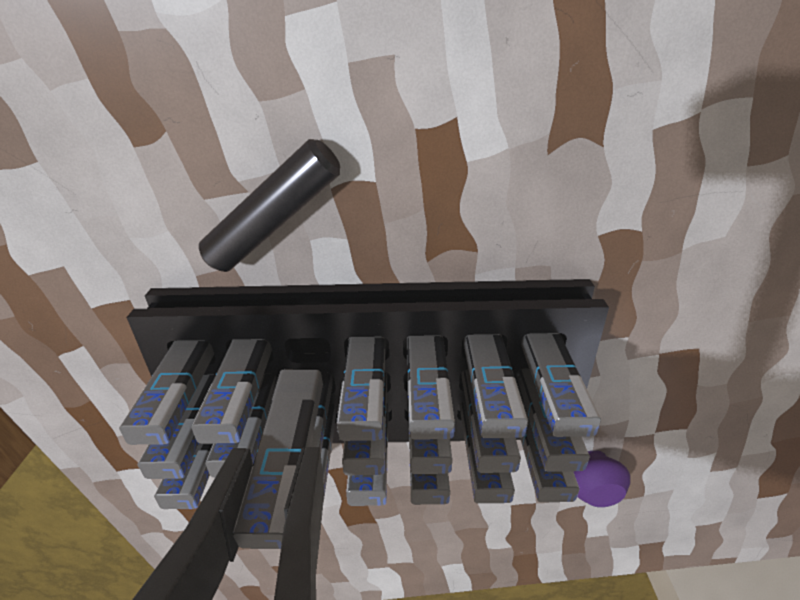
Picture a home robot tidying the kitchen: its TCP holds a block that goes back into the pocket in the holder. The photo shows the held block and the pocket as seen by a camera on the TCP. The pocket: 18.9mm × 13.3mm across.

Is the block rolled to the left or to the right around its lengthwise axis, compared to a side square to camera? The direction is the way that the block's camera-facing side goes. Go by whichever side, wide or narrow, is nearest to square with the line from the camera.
Left
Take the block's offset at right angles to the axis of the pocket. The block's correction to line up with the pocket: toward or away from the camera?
Away
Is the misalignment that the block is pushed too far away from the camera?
No
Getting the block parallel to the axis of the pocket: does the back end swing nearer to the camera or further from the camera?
Nearer
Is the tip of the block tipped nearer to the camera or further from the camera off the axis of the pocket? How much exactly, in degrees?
Nearer, 6°
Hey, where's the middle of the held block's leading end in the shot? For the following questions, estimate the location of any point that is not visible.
(301, 377)
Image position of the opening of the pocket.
(308, 350)
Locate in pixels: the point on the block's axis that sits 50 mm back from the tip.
(270, 506)
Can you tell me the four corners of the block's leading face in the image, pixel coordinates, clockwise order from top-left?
(279, 369), (320, 369), (323, 386), (284, 386)
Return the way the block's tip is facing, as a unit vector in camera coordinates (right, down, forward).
[0.02, -0.63, 0.78]
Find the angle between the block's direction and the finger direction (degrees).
17°
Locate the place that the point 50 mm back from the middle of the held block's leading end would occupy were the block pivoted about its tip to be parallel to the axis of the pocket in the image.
(272, 496)
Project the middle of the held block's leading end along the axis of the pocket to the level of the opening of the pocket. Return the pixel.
(310, 342)
